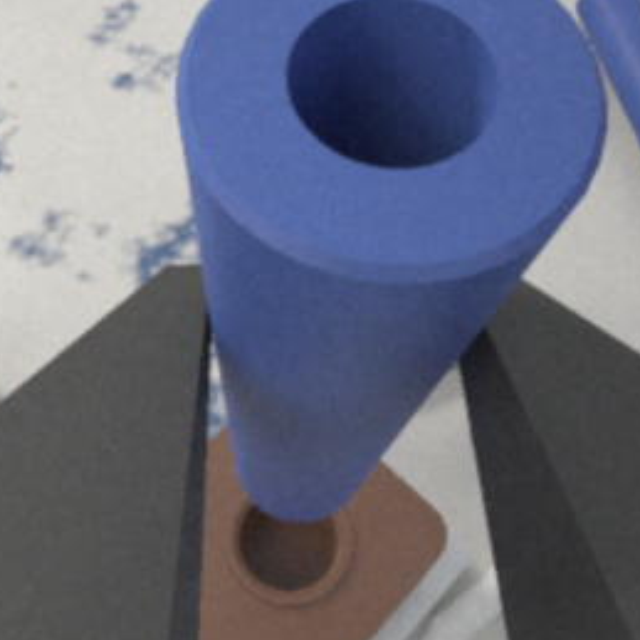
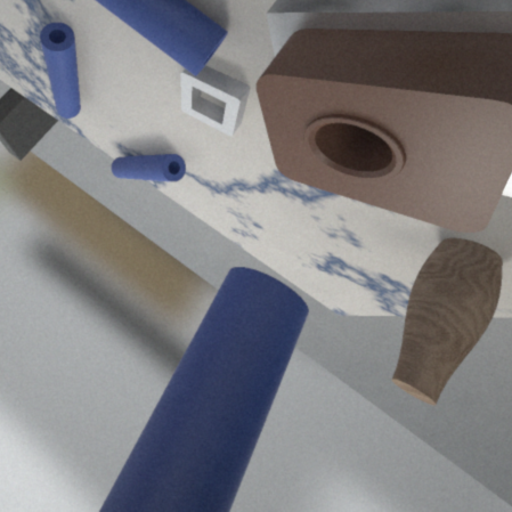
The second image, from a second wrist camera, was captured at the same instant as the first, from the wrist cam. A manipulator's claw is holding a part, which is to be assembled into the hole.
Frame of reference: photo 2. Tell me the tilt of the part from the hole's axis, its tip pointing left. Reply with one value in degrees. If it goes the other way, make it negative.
4
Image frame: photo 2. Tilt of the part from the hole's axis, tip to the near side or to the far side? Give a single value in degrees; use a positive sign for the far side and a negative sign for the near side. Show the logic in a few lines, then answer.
If it were straight, the part would be seen about 77° from end-on
It's seen about 68° from end-on
Its rear end leans 77 - 68 = 9° to the near side, so its tip points to the far side
Answer: 9
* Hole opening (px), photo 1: [288, 537]
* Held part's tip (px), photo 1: [299, 454]
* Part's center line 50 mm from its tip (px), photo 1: [312, 399]
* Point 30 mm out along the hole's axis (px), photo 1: [292, 508]
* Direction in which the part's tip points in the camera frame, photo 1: [0.00, 0.39, 0.92]
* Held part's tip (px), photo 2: [266, 292]
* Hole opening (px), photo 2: [349, 151]
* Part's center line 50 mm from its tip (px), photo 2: [202, 428]
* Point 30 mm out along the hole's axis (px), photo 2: [317, 205]
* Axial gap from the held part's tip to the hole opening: 71.8 mm
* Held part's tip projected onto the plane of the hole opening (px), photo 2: [348, 151]
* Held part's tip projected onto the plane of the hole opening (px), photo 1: [289, 536]
